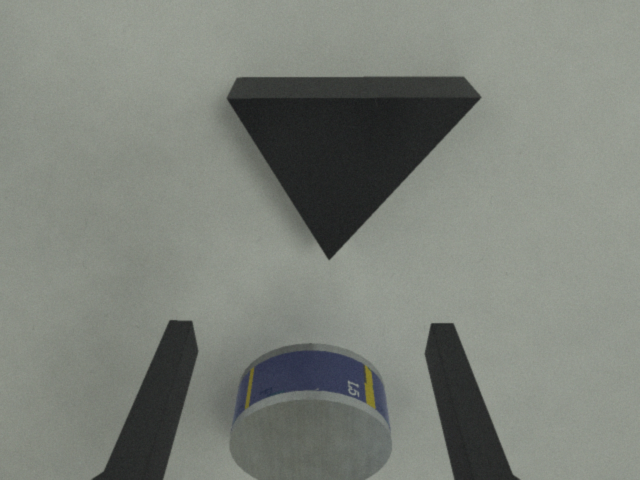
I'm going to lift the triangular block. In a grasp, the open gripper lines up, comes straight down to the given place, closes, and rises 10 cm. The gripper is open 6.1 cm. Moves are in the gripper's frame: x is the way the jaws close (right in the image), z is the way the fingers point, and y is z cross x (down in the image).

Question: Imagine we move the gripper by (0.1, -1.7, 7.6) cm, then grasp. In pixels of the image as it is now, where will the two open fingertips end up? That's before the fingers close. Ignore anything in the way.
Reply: (237, 152) and (400, 155)

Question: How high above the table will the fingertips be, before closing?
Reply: 1.0 cm

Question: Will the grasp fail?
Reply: Yes

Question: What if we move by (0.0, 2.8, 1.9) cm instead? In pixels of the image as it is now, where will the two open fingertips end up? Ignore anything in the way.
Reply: (219, 353) and (404, 354)

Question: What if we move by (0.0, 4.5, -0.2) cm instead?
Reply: (214, 441) and (407, 443)
